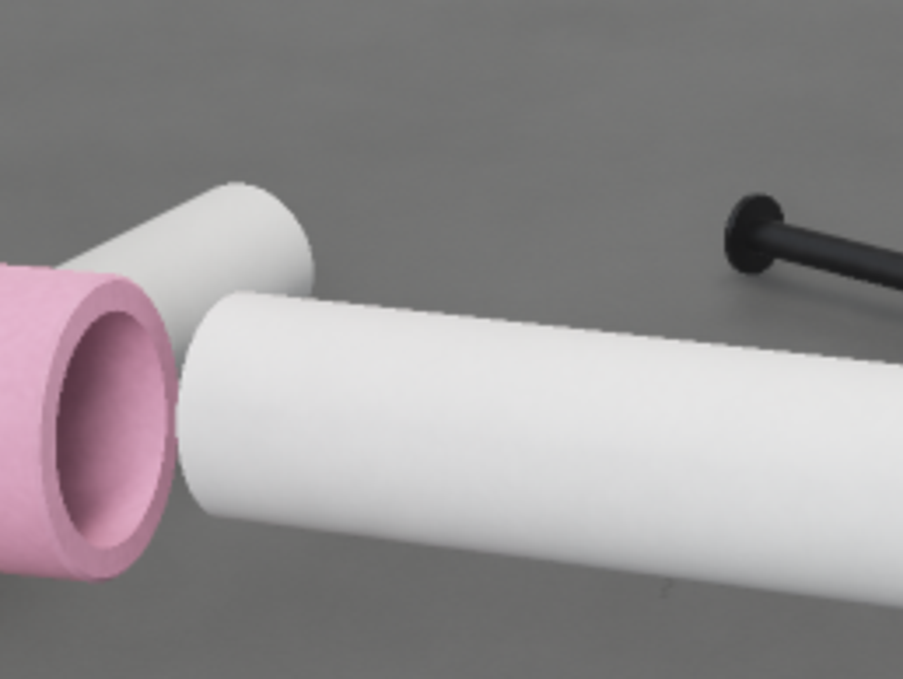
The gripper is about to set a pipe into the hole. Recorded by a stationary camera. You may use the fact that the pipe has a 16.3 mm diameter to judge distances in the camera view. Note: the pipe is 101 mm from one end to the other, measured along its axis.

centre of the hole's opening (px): [112, 429]
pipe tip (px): [235, 406]
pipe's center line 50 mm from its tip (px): [881, 485]
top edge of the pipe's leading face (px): [246, 292]
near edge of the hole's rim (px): [55, 425]
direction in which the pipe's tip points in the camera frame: [-0.92, -0.16, 0.35]
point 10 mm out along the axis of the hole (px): [240, 441]
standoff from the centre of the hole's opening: 5.4 mm
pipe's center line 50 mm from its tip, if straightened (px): [899, 465]
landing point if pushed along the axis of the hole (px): [167, 399]
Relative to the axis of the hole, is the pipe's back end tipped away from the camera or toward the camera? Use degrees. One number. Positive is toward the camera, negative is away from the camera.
4
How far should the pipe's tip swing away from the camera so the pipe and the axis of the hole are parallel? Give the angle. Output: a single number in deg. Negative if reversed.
-4
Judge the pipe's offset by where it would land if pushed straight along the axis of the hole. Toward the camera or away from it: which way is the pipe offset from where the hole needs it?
Away
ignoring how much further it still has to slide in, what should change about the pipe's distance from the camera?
make it closer
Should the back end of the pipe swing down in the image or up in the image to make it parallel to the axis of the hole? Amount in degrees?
up, 2°
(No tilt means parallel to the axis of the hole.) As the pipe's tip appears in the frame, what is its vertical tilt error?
Tip tilted up
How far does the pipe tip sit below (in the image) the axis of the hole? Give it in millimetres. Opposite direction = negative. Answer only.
-2.5
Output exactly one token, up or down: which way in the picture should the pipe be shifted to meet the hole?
down
